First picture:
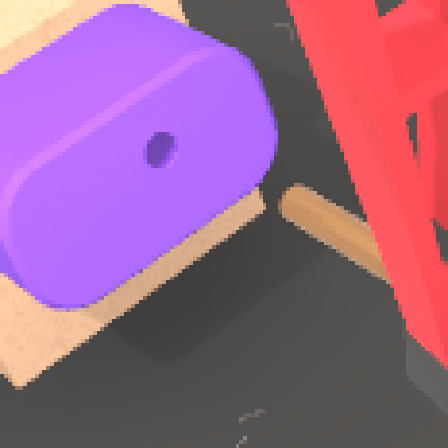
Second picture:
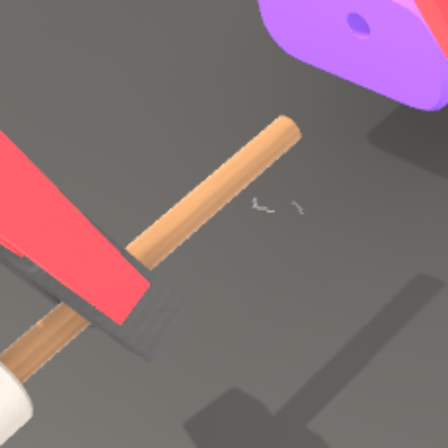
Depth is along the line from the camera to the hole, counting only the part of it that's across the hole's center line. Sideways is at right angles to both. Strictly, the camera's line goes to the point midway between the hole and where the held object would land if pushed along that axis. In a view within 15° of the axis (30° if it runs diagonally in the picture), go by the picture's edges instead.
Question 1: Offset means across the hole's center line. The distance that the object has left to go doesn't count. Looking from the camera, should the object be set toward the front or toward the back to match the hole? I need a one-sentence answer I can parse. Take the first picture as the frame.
It should be set toward the front.

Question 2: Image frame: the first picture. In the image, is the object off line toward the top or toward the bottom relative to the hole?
Toward the top
